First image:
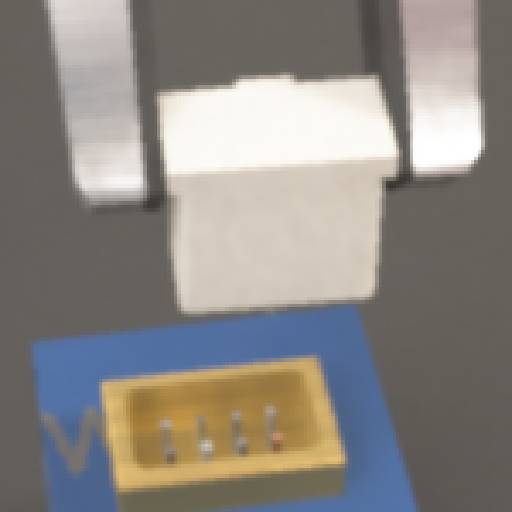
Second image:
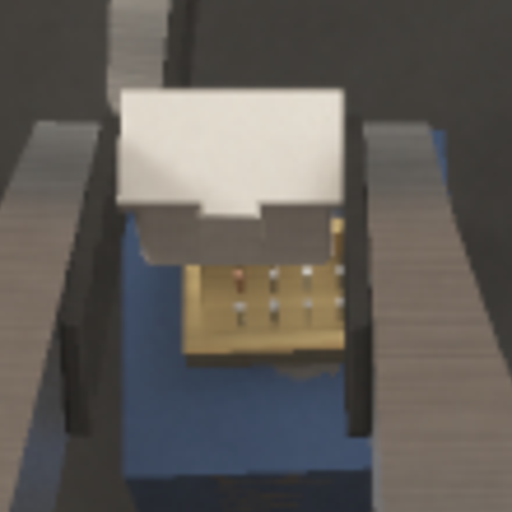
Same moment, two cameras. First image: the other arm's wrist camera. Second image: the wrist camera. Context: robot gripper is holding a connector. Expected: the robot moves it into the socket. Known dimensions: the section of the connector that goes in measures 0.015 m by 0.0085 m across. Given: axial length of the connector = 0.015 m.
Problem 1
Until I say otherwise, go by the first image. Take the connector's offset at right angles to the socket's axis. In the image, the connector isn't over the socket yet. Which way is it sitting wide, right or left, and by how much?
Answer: Right, 3.9 mm
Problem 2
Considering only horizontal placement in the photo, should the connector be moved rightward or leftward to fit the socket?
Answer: It should be moved leftward.
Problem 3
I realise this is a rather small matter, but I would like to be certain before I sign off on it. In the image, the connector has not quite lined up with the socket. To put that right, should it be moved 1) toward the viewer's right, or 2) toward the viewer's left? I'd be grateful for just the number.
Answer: 2
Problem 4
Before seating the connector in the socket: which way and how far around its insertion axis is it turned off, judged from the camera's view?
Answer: clockwise 2°
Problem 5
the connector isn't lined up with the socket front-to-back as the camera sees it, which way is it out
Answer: back, away from the camera
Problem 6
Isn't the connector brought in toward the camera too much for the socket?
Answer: No
